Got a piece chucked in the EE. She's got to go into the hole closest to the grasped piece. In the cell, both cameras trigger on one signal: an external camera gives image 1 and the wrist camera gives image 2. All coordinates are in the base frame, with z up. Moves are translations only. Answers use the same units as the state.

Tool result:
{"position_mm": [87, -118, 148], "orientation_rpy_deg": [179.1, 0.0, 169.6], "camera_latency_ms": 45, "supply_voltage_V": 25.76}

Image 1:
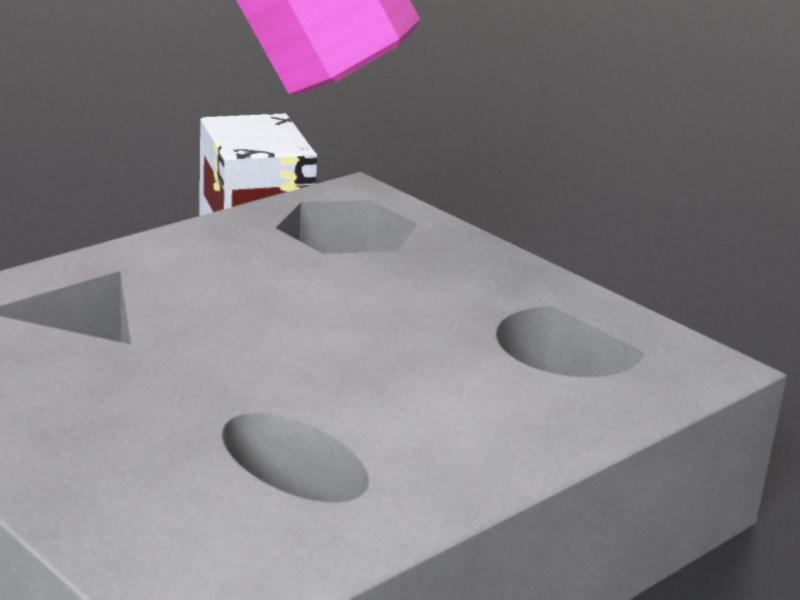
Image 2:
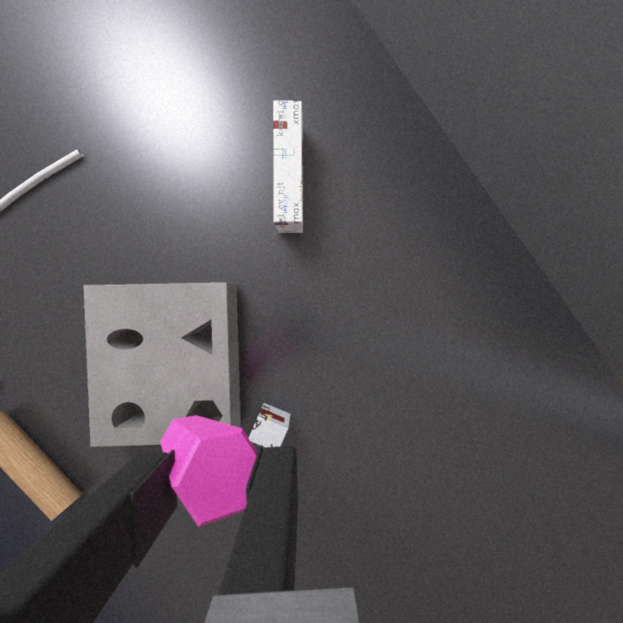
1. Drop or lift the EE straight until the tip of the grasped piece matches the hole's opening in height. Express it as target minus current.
[0, 0, -34]
